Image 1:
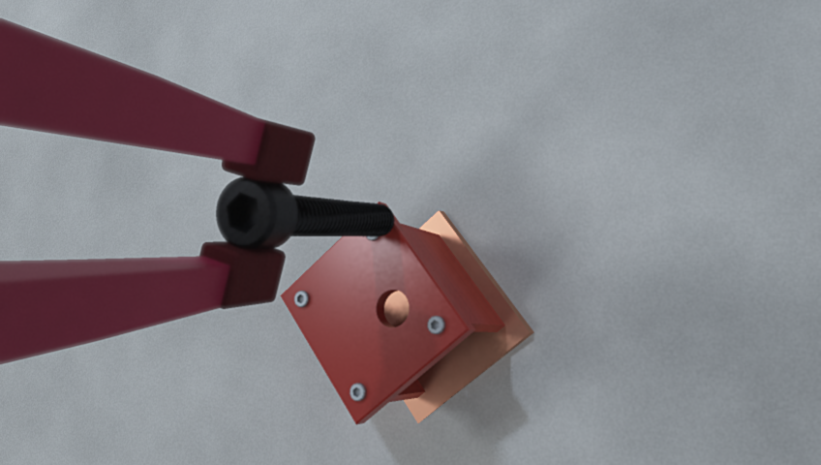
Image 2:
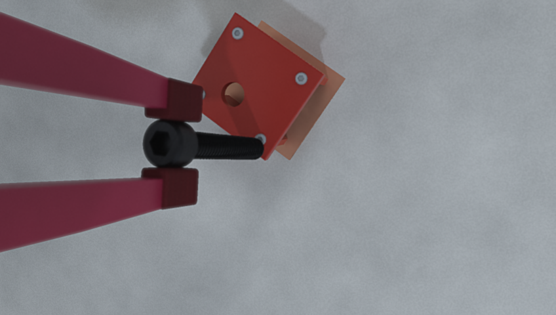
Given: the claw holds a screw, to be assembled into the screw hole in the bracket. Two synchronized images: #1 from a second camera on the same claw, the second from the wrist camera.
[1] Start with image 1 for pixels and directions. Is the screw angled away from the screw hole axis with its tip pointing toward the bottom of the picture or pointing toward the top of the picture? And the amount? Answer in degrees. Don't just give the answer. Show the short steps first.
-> Tip at (380, 220)
50 mm back along its center line: (260, 213)
If it were straight, that would be at (240, 179)
The difference has a component of 30.4 px toward the bottom of the picture
At about 5.63 px/mm, that's 30.4 / 5.63 = 5.4 mm
Its rear end leans asin(5.4 / 50) = 6° that way, so its tip points toward the top of the picture
Final answer: Up, 6°
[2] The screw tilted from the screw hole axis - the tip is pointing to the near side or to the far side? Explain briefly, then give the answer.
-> If it were straight, the screw would be seen about 31° from end-on
It's seen about 25° from end-on
Its rear end leans 31 - 25 = 6° to the near side, so its tip points to the far side
Final answer: Far side
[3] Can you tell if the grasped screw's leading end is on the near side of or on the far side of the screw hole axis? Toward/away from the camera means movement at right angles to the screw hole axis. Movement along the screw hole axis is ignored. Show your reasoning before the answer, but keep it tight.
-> Image 1: tip at (380, 220), screw hole at (392, 308)
Image 2: tip at (254, 148), screw hole at (232, 94)
Let g be the gap along the axis, d the offset away from image 1's camera, and s the offset downward in image 1
s ≈ -20.0 mm
In image 1 it looks 4.6 mm out along the axis: 0.49 g + 0.87 d + 0.1 s = 4.6
In image 2 it looks -9.2 mm out along the axis: 0.36 g - 0.92 d + 0.18 s = -9.2
Solving: g = 1.6 mm, d = 6.7 mm
Final answer: Far side
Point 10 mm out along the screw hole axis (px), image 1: (370, 306)
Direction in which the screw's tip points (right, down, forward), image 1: [0.38, 0.01, 0.92]
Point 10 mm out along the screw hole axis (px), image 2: (222, 93)
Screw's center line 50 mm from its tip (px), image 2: (172, 144)
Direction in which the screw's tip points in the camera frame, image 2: [0.38, 0.01, 0.92]
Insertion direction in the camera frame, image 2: [0.27, -0.09, 0.96]
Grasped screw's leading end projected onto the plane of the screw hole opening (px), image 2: (256, 148)
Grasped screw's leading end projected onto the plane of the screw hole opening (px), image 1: (383, 221)
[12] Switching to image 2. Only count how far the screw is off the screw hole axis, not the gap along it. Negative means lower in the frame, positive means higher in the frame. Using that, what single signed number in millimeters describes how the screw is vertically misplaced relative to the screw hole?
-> -19.7 mm
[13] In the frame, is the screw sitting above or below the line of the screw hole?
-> Below
